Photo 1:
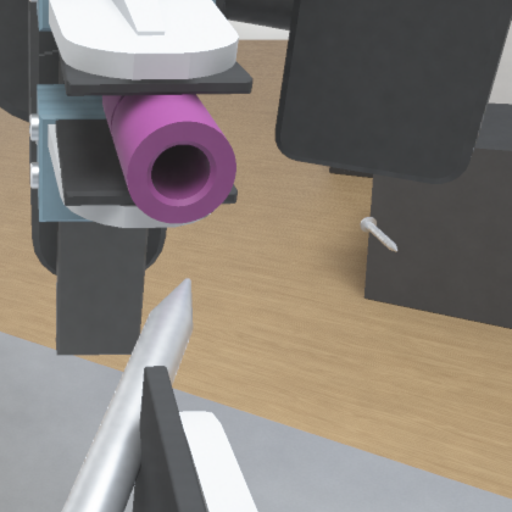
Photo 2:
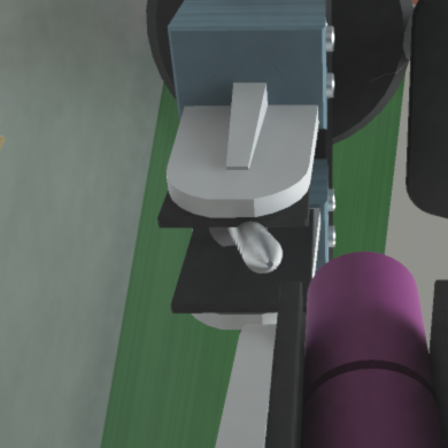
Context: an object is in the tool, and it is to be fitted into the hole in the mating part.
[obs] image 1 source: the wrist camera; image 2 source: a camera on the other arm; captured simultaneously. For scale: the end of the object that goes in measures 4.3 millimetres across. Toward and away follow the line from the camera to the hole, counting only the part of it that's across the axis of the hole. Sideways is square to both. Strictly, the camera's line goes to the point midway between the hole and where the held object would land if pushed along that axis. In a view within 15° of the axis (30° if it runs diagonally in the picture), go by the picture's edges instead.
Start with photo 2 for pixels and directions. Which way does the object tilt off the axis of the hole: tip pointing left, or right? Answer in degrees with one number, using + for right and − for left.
11
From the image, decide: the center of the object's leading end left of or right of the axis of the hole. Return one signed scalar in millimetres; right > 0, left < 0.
-9.3
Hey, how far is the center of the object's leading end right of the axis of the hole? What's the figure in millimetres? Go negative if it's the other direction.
-9.3
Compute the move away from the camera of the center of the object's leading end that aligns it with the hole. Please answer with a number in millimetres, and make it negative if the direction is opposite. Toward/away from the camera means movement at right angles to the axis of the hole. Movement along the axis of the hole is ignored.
0.2
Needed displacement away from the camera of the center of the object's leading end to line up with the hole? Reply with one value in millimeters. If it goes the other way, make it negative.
0.2
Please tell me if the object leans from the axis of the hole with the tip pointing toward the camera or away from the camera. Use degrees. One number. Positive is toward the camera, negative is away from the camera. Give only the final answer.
25
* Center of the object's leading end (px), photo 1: [188, 280]
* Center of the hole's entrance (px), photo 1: [181, 174]
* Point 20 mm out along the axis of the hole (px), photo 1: [228, 272]
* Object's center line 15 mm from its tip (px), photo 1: [143, 388]
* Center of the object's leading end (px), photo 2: [270, 264]
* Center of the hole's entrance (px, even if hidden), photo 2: [362, 297]
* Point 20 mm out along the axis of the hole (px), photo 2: [356, 196]
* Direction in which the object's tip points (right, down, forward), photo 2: [0.21, 0.13, -0.97]
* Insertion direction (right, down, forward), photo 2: [0.00, 0.53, -0.85]
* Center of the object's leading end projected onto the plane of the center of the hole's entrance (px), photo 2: [266, 293]
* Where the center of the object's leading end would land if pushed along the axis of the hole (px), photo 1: [179, 257]
